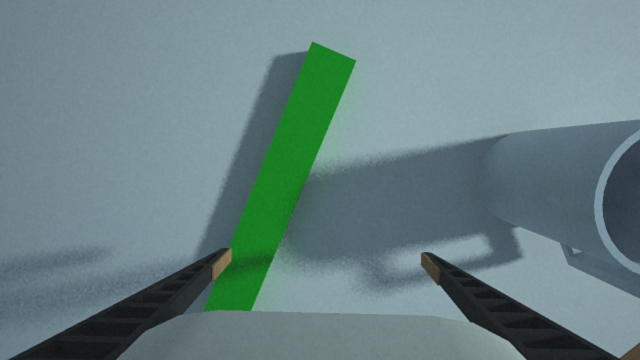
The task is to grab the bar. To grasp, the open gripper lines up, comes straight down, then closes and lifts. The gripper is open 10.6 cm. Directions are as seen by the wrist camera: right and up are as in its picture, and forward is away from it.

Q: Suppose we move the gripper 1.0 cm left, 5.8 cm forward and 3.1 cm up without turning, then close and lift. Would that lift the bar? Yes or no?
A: Yes

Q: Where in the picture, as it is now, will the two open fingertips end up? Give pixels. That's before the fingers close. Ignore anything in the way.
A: (242, 194) and (381, 197)
